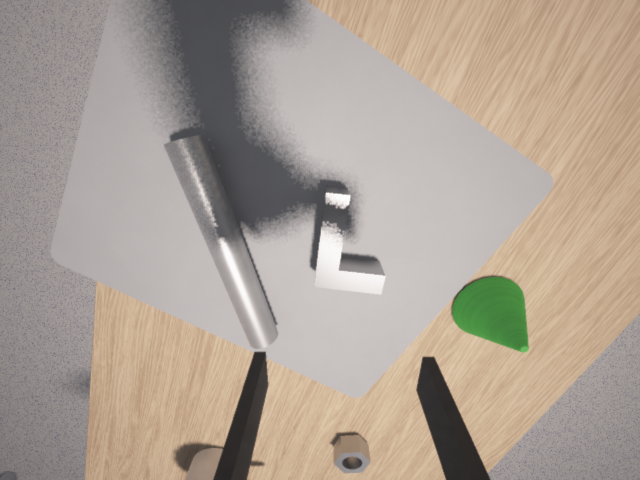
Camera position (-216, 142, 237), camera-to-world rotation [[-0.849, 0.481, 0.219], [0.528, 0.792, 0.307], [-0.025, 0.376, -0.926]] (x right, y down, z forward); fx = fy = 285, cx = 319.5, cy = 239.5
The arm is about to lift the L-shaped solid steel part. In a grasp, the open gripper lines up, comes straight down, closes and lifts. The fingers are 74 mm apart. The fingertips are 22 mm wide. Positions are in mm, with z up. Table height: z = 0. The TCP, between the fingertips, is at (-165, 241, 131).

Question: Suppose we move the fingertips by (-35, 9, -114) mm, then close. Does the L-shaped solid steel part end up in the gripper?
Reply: No.

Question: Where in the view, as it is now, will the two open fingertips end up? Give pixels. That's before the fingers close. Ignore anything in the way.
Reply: (333, 251) and (421, 253)

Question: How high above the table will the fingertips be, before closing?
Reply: 17 mm
